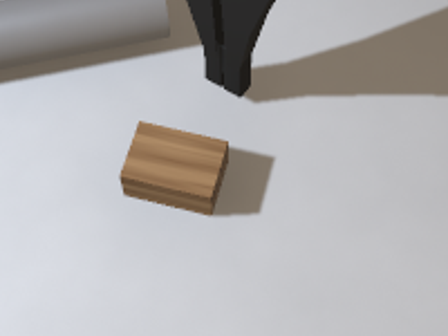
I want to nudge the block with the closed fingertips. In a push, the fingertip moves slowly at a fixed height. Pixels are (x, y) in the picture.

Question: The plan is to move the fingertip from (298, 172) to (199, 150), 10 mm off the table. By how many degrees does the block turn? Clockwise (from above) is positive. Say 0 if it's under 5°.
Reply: -33
